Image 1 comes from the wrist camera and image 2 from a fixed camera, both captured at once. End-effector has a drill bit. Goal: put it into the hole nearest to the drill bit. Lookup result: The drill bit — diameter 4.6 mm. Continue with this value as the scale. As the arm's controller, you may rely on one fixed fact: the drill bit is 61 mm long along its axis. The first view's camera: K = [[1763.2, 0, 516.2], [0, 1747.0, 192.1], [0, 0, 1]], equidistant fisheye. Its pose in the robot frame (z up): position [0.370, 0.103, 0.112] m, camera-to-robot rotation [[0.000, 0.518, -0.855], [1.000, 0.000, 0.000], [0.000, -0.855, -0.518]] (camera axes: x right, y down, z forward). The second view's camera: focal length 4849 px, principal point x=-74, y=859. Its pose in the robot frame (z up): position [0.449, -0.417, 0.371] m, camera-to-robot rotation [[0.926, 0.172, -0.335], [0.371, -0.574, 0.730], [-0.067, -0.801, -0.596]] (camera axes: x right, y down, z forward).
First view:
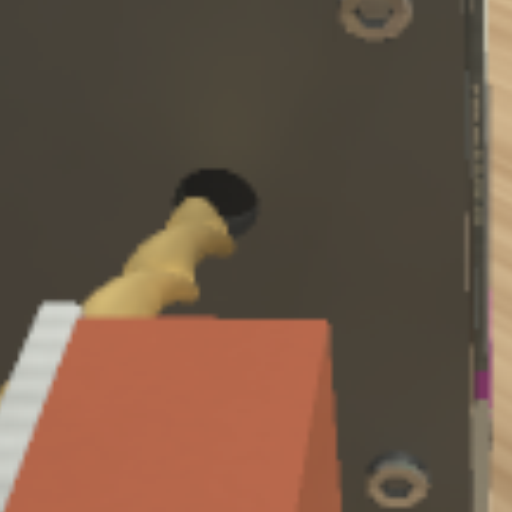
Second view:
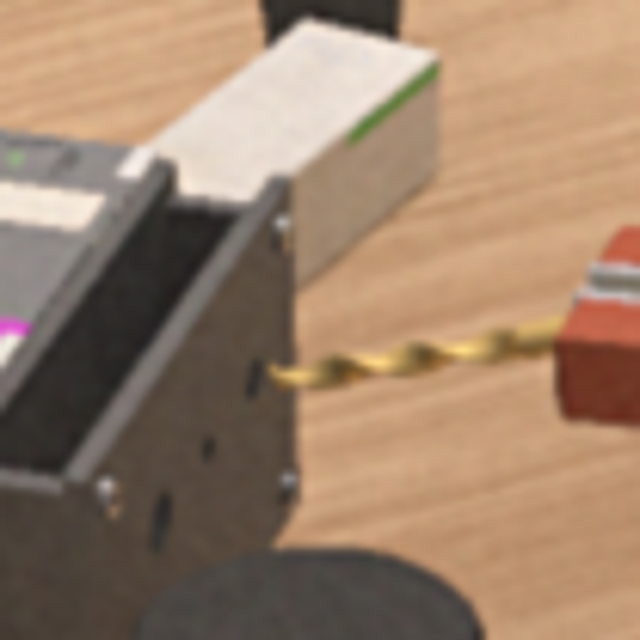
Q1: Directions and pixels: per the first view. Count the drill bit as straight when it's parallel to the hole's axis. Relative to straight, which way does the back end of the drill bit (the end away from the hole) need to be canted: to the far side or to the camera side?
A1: Far side
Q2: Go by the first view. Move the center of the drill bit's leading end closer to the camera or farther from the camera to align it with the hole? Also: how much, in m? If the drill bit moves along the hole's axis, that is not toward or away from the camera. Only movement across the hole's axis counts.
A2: 0.000 m
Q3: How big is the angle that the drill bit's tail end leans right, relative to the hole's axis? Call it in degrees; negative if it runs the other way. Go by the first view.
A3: -7
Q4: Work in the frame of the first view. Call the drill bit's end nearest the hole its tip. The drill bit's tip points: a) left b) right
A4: b
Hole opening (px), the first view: x=216, y=204
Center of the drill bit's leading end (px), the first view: x=208, y=226
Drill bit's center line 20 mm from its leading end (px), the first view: x=137, y=308
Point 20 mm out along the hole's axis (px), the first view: x=167, y=384
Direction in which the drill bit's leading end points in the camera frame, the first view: [0.03, -0.21, 0.98]
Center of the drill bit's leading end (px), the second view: x=278, y=380
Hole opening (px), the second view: x=254, y=379
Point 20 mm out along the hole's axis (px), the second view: x=405, y=401
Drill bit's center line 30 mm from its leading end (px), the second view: x=493, y=346
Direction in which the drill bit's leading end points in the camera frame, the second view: [-0.84, 0.09, 0.53]
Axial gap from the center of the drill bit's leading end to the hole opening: 0.003 m
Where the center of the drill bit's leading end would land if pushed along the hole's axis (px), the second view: x=254, y=376
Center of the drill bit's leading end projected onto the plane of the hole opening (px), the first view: x=215, y=200
